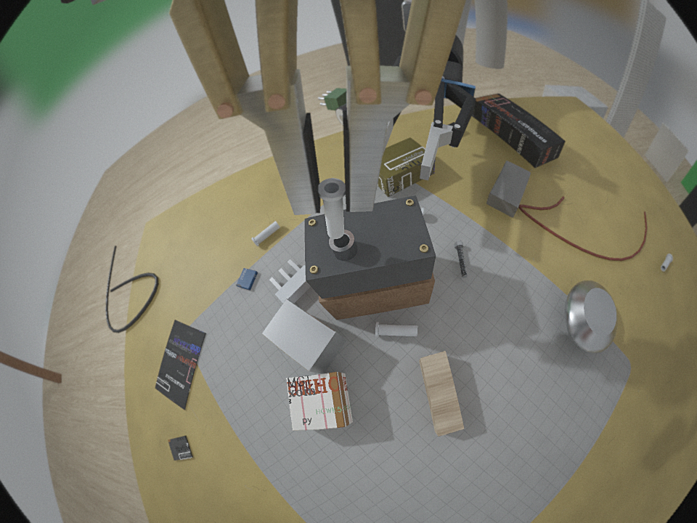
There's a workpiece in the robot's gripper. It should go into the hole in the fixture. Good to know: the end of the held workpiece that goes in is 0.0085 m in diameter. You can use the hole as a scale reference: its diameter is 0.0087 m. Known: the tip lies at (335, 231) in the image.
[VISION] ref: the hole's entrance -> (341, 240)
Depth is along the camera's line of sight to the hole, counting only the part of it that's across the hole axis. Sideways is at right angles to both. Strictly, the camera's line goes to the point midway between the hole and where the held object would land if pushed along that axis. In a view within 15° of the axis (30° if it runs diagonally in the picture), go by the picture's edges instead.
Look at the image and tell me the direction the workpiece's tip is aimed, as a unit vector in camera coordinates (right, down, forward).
[0.01, 0.46, 0.89]

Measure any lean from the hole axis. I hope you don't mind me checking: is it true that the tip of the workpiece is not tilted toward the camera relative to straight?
Yes

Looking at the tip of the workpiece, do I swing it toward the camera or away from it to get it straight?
Toward

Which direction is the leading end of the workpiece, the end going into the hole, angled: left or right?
left

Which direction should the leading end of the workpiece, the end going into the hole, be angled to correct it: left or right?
right

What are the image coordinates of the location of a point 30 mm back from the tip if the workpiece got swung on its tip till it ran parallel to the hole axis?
(318, 191)

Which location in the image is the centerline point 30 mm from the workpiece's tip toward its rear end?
(332, 190)

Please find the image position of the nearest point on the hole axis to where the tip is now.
(336, 229)

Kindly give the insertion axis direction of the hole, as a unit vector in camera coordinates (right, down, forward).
[0.20, 0.46, 0.87]

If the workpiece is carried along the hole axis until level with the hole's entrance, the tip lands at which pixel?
(340, 242)

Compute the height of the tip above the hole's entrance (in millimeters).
10.1 mm

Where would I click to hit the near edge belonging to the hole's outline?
(344, 246)
